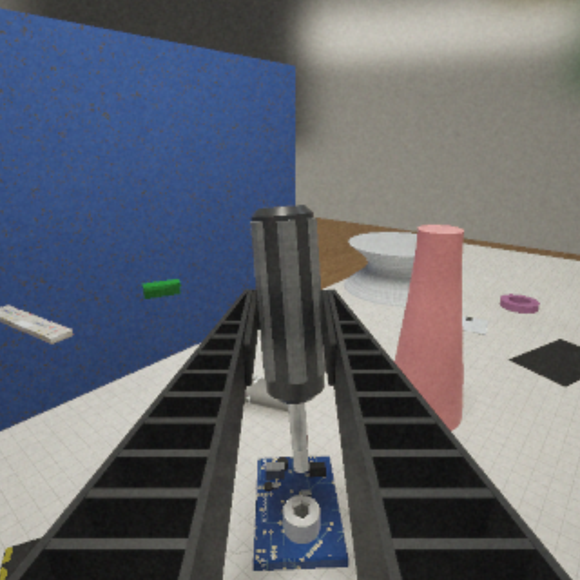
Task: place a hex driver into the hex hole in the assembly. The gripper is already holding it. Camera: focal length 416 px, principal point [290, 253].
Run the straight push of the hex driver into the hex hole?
Not yet. Swing the hex driver's top 4° right and 8° to the near side, pivoting on its tip. Roll it 2° counterclockwise, as seen from its top. Shift the hex driver 1.0 mm to the near side. Then slide it straight in.
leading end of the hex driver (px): [301, 468]
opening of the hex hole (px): [301, 509]
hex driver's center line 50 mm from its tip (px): [292, 354]
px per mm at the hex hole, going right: 2.3
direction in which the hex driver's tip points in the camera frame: [0.07, 0.99, 0.13]
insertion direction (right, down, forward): [0.01, 0.96, 0.26]
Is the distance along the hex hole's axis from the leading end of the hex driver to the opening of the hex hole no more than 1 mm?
no
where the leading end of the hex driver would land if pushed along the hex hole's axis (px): [301, 507]
